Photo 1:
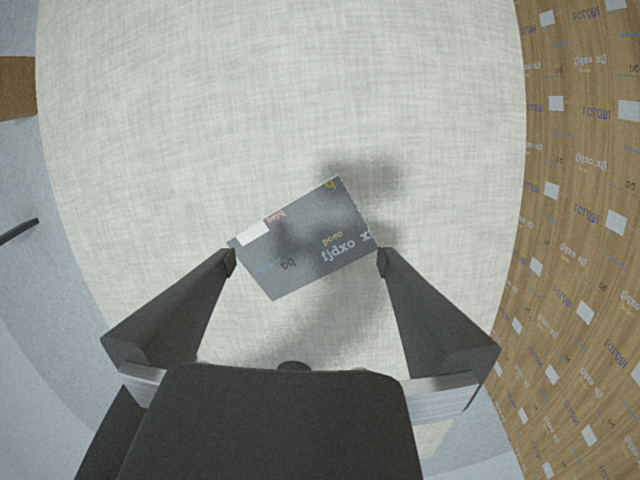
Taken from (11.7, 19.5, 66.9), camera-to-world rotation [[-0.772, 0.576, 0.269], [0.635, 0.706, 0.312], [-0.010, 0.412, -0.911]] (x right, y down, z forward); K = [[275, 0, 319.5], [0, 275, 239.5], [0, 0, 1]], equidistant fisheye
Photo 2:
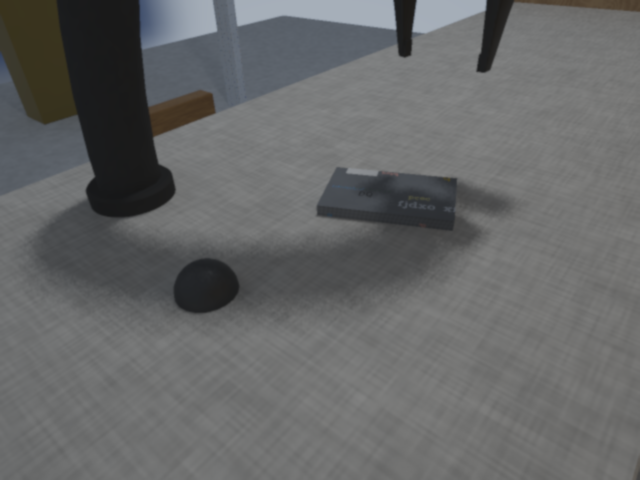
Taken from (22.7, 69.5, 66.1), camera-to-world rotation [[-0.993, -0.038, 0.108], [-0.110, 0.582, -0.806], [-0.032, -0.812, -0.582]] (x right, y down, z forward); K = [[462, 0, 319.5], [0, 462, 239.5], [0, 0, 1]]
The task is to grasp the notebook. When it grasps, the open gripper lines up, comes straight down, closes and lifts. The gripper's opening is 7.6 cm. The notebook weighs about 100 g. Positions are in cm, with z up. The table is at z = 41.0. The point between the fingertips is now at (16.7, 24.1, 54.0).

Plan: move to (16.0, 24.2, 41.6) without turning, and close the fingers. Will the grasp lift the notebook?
No

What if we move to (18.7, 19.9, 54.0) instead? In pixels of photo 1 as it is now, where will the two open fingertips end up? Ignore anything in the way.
(162, 222) and (294, 218)

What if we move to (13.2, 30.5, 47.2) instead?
(348, 247) and (437, 245)

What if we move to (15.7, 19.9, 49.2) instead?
(223, 170) and (337, 165)

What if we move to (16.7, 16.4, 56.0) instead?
(120, 160) and (270, 141)
